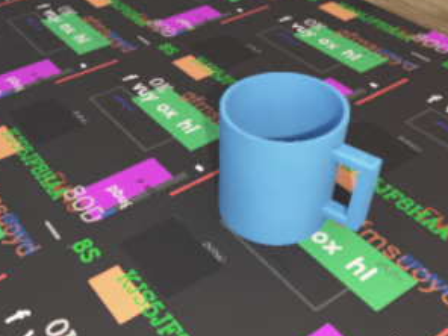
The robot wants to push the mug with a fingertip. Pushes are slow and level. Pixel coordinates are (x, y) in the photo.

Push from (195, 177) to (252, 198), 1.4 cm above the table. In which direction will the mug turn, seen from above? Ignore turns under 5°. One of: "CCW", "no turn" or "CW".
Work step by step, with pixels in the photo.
In the photo, it goes mostly right.
The center of mass is at (284, 170). Projected to the push's height, it's at (281, 194).
The push's line passes below the center of mass.
Pushing right, below the center of mass, turns it counterclockwise.
Answer: CCW
